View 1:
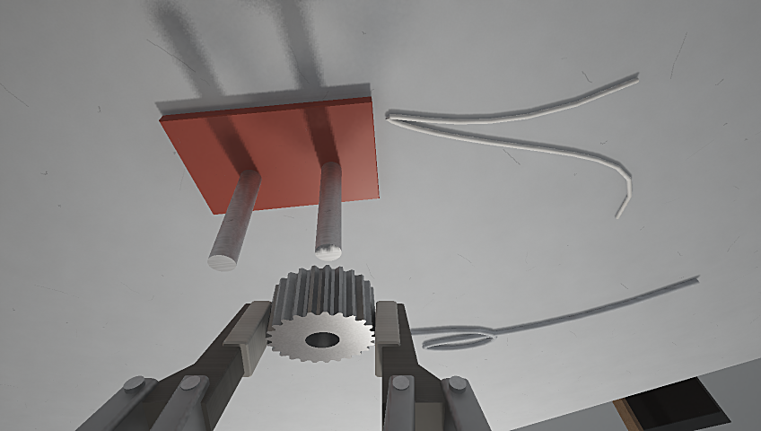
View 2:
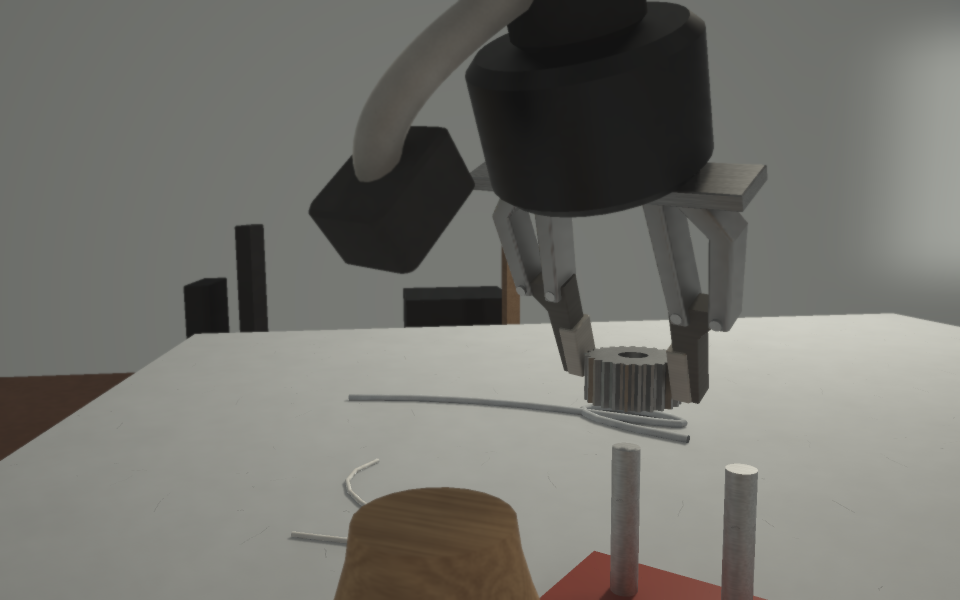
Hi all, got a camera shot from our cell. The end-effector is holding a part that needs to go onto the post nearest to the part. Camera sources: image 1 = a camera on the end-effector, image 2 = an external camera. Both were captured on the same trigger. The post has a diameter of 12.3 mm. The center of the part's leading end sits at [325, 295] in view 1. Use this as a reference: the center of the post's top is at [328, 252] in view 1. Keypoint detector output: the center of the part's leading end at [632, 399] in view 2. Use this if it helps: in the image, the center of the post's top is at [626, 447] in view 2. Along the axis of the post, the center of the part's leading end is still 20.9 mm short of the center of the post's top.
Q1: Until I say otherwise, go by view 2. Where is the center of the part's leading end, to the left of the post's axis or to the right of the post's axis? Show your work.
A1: Leading end at [632, 399], post at [626, 447]
Gap along the axis ≈ 20.9 mm
Pushed straight on, it lands at [631, 445]
Its miss has a component of 5.1 px right
Scale that way ≈ 2.34 px/mm
Offset = 5.1 / 2.34 = 2.2 mm
Final answer: Right
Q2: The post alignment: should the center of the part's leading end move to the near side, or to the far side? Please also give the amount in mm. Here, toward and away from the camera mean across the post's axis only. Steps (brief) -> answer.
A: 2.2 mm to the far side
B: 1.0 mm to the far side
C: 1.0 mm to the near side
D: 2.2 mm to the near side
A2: View 2: leading end at [632, 399], post at [626, 447]
View 1: leading end at [325, 295], post at [328, 252]
Let g be the gap along the axis, d the offset away from view 2's camera, and s the offset to the right in view 2
s ≈ 2.2 mm
In view 2 it looks 20.5 mm out along the axis: 0.95 g + 0.31 d = 20.5
In view 1 it looks -0.6 mm across the axis (right is positive): 0.56 d - 0.83 s = -0.6
Solving: g = 20.9 mm, d = 2.2 mm
Final answer: D
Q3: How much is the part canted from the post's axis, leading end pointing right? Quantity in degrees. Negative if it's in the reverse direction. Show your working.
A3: Leading end at [632, 399]
10 mm back along its center line: [632, 376]
If it were straight, that would be at [632, 376]
The difference has a component of 0.1 px right
At about 2.37 px/mm, that's 0.1 / 2.37 = 0.0 mm
Its rear end leans asin(0.0 / 10) = 0° that way
Final answer: 0
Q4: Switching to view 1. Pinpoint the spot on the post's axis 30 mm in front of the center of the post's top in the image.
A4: [325, 311]
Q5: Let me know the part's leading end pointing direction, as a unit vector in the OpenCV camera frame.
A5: [-0.08, -0.69, 0.72]
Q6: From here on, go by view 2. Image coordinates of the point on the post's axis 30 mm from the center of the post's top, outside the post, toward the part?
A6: [627, 379]
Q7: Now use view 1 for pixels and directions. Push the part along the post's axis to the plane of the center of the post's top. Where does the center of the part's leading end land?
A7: [326, 256]
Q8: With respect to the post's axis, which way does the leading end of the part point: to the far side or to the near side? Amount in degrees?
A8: 0°
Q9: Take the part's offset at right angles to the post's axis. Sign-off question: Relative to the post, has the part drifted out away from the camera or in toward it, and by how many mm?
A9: Out away from the camera, 3.0 mm
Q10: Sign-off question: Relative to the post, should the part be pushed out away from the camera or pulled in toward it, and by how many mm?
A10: In toward the camera, 3.0 mm
